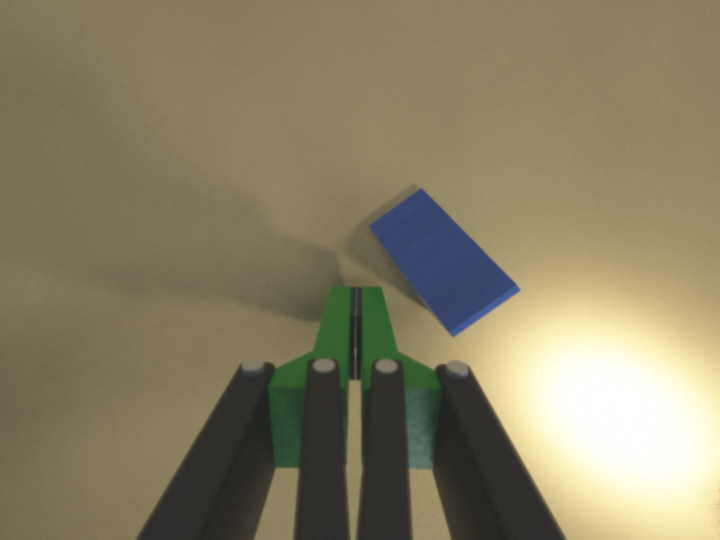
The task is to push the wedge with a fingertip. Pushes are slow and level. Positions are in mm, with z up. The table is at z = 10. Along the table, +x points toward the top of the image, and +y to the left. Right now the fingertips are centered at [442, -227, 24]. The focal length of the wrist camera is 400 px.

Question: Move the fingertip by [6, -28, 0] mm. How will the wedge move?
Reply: It slides, and turns counterclockwise by about 20° (seen from above).

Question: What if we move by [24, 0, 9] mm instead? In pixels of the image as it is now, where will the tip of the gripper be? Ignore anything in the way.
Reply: [355, 246]
